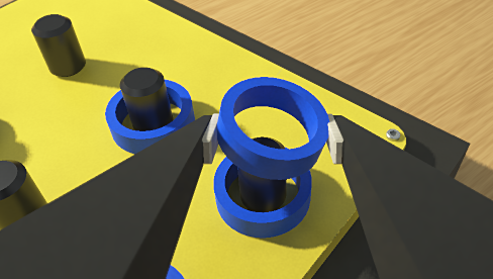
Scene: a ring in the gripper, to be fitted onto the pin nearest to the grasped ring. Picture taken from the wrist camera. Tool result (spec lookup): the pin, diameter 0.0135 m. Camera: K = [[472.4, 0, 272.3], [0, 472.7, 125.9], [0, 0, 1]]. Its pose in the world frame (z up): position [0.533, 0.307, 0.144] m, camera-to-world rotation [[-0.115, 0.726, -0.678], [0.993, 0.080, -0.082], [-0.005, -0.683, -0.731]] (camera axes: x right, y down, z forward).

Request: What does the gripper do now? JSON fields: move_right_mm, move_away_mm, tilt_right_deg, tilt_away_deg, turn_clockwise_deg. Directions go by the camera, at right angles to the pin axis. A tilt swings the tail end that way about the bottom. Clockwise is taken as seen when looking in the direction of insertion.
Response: {"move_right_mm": -2.1, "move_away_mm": -1.7, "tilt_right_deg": -13, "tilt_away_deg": 1, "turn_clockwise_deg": 0}

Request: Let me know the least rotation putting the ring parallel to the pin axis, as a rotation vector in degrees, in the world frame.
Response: [13, 1, 0]

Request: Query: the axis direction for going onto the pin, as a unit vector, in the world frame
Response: [0.00, 0.00, -1.00]

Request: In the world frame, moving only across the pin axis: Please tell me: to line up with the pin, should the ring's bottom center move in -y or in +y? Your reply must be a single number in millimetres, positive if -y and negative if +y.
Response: 1.8
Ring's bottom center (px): (269, 136)
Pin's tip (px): (261, 151)
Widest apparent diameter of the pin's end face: 39 px
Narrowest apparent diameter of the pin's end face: 30 px
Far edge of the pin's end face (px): (261, 137)
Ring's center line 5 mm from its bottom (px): (273, 123)
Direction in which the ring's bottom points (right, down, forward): [-0.22, 0.66, 0.72]
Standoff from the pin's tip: 4.0 mm
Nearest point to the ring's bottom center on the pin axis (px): (261, 141)
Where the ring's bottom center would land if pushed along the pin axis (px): (269, 146)
